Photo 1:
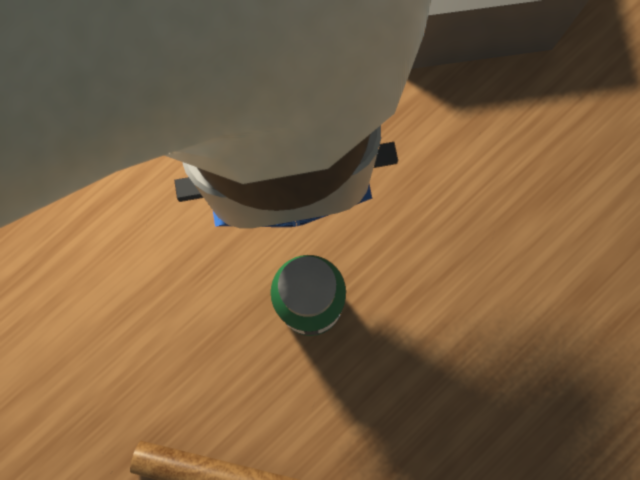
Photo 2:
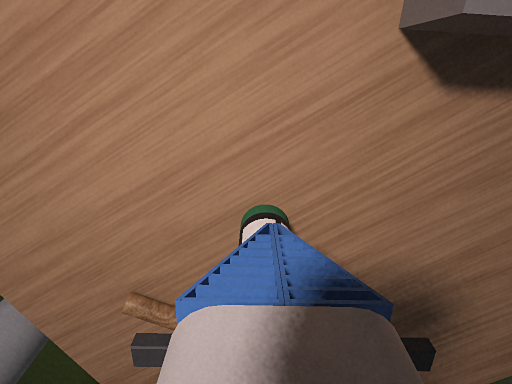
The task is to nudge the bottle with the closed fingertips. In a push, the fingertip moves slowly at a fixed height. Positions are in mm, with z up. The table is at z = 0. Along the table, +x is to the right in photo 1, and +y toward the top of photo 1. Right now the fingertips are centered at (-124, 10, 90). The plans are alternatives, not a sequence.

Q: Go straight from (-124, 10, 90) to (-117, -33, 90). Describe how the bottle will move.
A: It starts to tip over.

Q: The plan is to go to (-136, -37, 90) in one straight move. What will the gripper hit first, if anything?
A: The bottle

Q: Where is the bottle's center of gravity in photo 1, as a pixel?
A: (309, 297)

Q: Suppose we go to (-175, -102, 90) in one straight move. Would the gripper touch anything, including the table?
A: Yes
